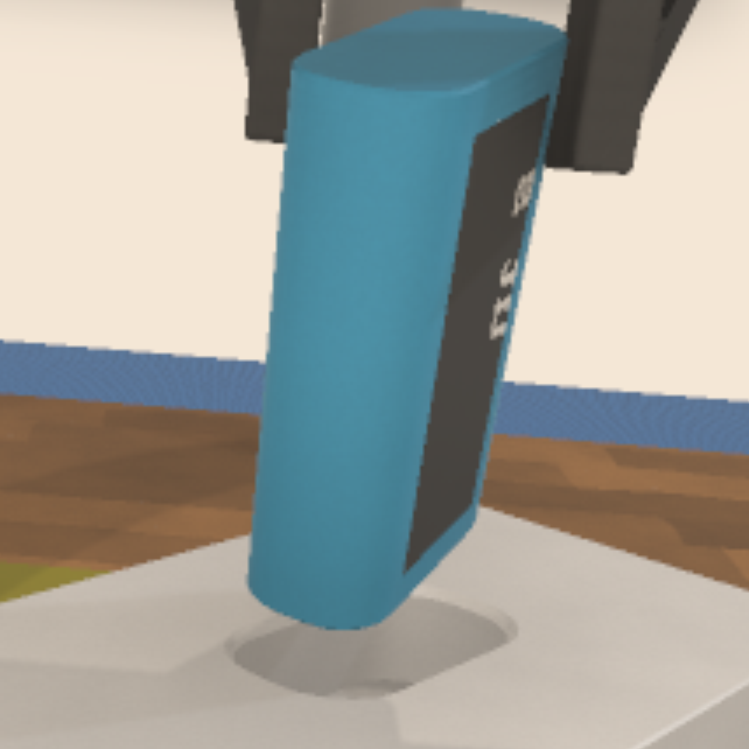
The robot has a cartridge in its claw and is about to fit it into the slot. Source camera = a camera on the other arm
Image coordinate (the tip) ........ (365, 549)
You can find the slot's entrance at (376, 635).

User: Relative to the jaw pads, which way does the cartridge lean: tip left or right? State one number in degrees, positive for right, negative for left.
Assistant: +2

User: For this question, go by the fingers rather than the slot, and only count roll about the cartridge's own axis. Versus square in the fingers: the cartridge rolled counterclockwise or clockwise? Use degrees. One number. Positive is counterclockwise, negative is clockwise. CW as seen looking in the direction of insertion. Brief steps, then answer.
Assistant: Across its tip, its midline runs from (303, 527) to (429, 571)
Square in the fingers, that would run from (295, 544) to (435, 554)
So it's rolled about 29° clockwise
=> -29

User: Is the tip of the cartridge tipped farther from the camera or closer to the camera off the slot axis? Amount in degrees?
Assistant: 12 degrees farther

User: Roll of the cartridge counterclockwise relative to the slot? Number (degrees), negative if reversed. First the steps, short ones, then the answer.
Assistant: Across its tip, its midline runs from (303, 527) to (429, 571)
Matched to the slot, that would run from (312, 522) to (421, 578)
So it's rolled about 13° counterclockwise
=> +13

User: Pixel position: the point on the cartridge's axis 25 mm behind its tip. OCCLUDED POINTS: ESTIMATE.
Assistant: (391, 368)

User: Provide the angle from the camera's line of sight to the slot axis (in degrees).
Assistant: 68

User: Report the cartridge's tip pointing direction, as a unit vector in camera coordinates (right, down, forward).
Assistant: [-0.04, 0.81, 0.59]

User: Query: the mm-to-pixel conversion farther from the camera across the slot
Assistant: 2.8

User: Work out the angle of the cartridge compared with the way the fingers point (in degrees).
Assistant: 17

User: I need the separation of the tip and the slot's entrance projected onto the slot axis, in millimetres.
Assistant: 12.0

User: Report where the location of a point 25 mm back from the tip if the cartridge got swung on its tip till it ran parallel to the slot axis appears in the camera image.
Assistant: (392, 354)

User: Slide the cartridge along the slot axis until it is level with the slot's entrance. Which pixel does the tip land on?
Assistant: (353, 635)

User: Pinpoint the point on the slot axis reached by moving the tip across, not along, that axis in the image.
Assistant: (389, 549)

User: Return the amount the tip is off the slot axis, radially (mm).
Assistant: 3.2
